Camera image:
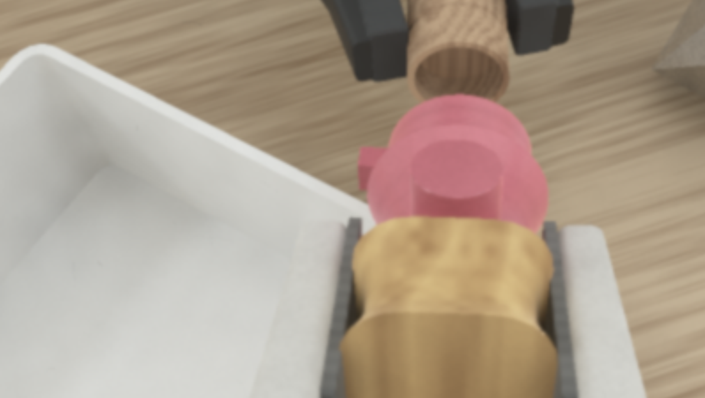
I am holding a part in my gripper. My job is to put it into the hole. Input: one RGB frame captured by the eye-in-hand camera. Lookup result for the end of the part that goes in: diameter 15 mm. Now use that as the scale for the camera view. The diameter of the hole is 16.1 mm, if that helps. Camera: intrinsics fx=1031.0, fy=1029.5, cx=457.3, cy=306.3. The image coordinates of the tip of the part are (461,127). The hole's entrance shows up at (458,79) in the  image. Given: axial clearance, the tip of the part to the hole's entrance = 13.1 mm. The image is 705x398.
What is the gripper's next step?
Tilt the part's back end 3° right and 14° away from the camera, pivoting on its tip. Shift the part 2 mm away from the camera. Then guide it straight in.

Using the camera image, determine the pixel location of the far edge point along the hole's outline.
(459,109)

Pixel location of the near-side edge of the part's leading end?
(460,97)

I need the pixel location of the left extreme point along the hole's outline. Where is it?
(414,80)

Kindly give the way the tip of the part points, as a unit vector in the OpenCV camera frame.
[0.03, -0.71, 0.70]

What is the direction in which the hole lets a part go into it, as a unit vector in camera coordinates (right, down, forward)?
[-0.02, -0.86, 0.52]

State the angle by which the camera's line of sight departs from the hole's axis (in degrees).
47°

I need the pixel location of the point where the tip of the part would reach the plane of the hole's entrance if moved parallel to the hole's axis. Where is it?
(459,71)
